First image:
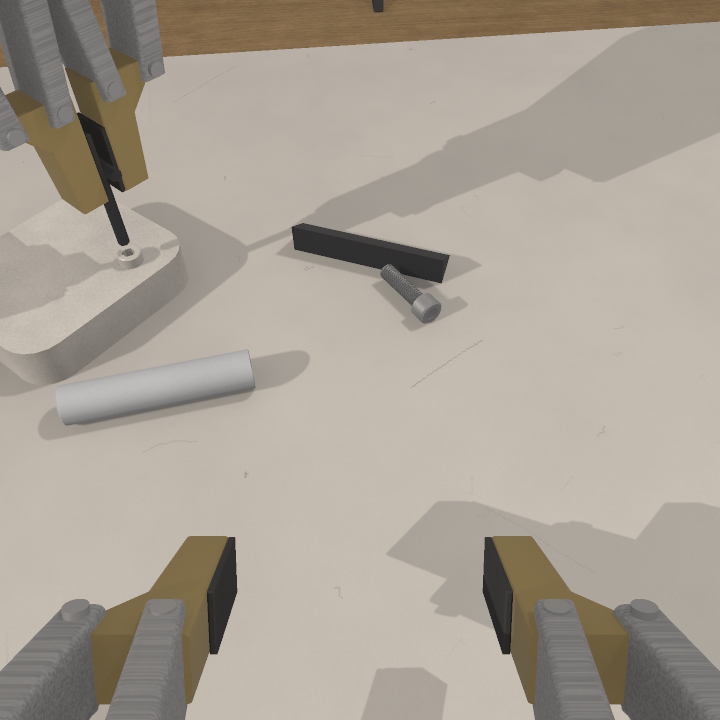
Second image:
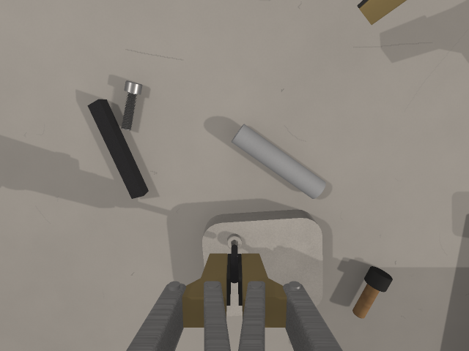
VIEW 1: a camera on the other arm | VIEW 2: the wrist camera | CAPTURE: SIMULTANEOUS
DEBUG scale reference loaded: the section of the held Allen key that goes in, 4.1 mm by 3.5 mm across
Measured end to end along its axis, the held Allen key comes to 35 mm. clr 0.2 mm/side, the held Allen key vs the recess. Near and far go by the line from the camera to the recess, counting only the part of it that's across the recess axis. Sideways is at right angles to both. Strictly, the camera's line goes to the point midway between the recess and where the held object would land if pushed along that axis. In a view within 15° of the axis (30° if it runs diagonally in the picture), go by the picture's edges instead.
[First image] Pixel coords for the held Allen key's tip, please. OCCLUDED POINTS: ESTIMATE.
(124, 242)

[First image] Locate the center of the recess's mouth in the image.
(128, 252)

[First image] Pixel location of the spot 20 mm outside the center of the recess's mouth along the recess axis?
(111, 205)

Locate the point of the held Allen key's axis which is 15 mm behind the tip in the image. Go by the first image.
(111, 208)

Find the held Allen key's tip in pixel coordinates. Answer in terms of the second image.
(234, 247)

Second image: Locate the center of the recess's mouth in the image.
(234, 243)

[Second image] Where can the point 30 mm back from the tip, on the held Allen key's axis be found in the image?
(234, 274)

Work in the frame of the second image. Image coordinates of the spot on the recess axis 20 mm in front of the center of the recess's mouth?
(234, 259)

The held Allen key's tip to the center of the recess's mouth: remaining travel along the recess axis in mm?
4 mm

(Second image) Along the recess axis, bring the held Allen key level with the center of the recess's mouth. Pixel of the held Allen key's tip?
(234, 244)

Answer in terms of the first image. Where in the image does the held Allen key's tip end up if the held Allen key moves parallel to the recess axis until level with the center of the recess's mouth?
(127, 251)

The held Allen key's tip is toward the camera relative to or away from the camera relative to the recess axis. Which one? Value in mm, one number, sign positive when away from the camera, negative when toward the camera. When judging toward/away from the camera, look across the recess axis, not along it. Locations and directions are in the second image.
1

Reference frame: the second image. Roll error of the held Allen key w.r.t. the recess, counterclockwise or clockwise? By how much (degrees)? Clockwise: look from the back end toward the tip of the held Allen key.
Can't tell exactly from this view: somewhere between 14 degrees clockwise and 14 degrees counterclockwise. I'd look again from closer, or from another side.
